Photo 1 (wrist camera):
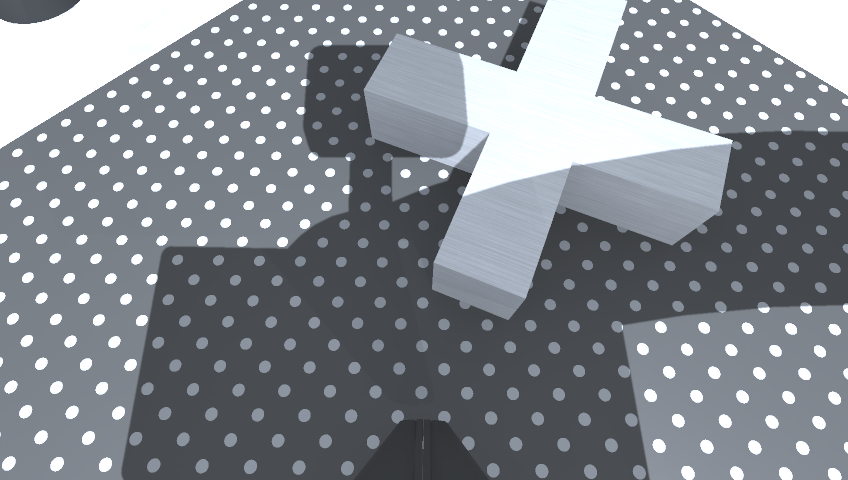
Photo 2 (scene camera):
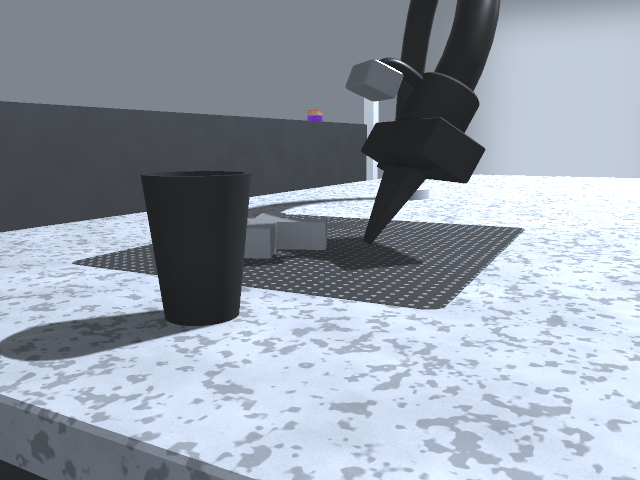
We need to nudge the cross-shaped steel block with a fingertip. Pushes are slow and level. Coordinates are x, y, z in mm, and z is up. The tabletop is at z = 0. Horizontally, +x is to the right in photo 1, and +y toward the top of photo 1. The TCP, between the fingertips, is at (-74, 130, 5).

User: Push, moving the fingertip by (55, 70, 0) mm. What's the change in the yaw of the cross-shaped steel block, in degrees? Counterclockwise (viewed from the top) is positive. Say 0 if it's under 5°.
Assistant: 26

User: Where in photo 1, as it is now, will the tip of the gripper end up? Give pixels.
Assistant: (586, 201)

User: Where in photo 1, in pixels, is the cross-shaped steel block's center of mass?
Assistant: (533, 138)
